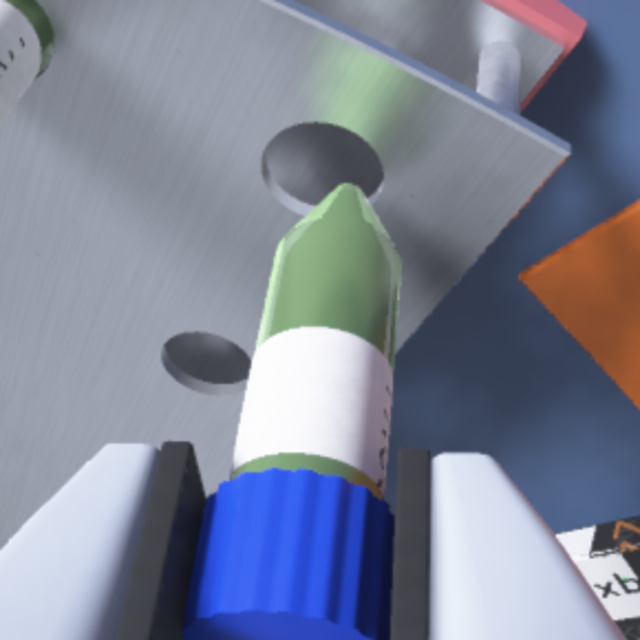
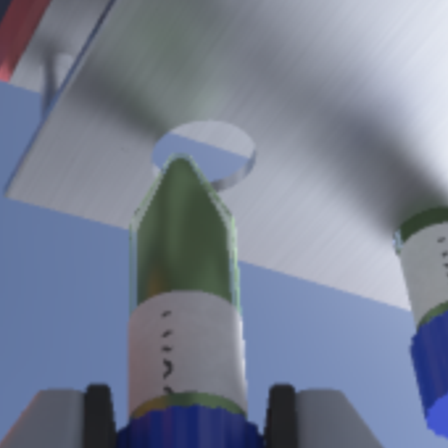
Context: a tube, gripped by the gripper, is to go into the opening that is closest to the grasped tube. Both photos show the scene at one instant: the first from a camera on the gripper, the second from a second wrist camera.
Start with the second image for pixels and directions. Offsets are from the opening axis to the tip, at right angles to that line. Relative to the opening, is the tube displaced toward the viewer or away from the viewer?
Toward the viewer

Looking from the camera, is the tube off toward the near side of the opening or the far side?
Near side

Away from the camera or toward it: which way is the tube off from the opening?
toward

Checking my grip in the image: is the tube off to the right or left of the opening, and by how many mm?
Left, 2.9 mm

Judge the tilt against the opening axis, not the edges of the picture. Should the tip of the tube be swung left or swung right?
It should be swung left.

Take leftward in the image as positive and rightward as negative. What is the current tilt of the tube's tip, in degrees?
-3°
